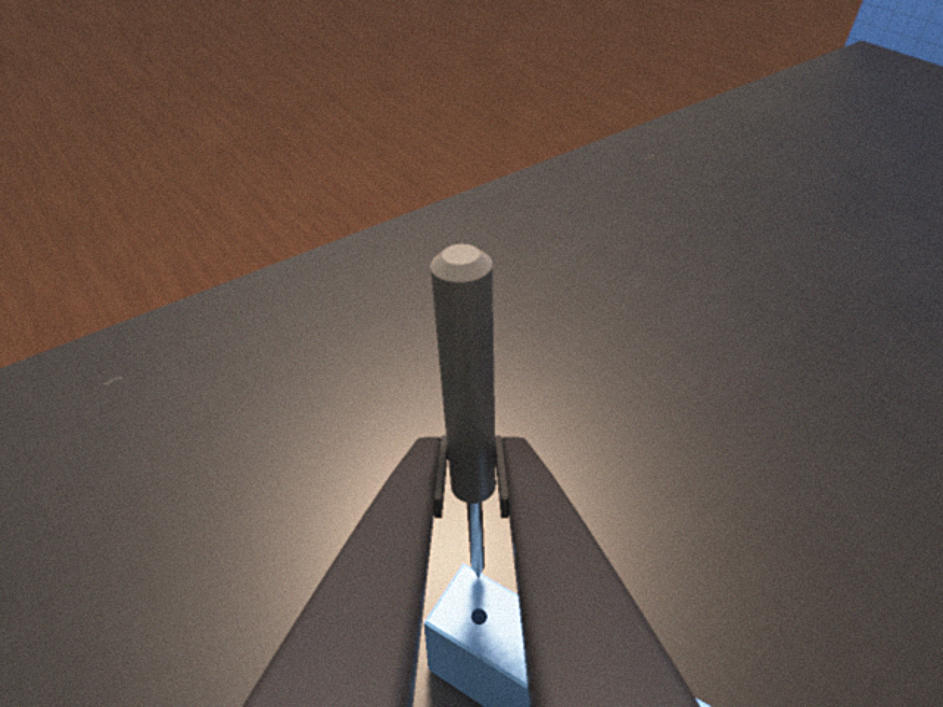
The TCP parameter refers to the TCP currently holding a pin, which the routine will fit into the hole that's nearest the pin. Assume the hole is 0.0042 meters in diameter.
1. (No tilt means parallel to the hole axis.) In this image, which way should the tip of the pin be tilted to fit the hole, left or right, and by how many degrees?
Left, 3.1 degrees
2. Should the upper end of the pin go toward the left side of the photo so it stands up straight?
No
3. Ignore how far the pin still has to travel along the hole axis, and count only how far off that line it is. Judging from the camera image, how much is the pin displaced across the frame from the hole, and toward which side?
0.7 mm toward the left
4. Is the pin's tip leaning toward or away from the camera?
It's leaning toward the camera.
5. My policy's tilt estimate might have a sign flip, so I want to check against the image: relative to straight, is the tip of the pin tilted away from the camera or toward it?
The tip is tilted toward the camera.
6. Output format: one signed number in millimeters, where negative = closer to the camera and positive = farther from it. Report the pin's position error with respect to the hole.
10.2
